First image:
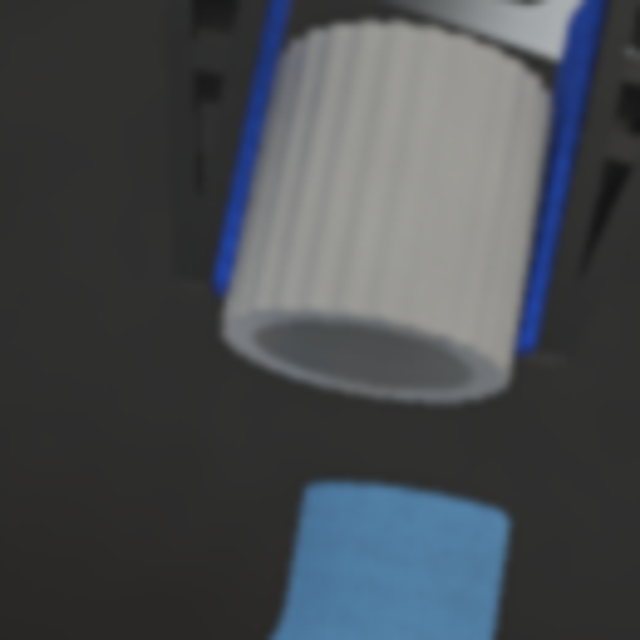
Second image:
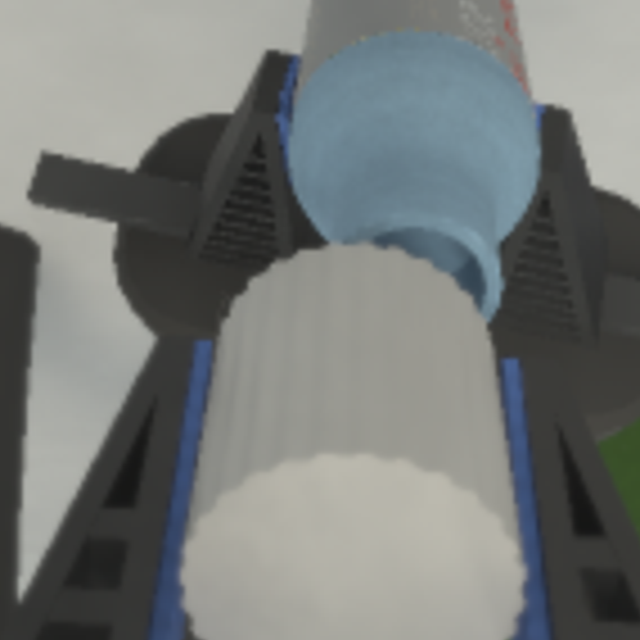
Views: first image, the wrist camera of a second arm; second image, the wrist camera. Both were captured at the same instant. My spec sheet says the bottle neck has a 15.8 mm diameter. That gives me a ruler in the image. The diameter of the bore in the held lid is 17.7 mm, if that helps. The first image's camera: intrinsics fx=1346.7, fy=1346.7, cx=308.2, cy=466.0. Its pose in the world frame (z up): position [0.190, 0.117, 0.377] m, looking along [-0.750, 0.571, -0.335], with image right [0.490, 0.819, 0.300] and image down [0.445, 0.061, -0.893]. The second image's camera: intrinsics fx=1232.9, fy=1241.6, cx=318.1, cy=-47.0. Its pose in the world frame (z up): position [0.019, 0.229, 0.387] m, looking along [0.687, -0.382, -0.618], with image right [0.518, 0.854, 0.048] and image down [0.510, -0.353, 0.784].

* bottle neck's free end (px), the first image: (407, 503)
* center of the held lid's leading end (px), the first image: (363, 358)
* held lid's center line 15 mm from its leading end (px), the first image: (396, 182)
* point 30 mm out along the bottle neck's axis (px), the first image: (464, 139)
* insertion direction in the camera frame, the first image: [-0.16, 0.98, -0.14]
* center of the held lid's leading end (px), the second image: (354, 359)
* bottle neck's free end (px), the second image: (414, 287)
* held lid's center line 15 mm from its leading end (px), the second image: (352, 500)
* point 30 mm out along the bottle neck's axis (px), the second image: (417, 567)
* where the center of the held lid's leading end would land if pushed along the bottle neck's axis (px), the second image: (359, 276)
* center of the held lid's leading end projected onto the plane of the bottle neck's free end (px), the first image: (341, 493)
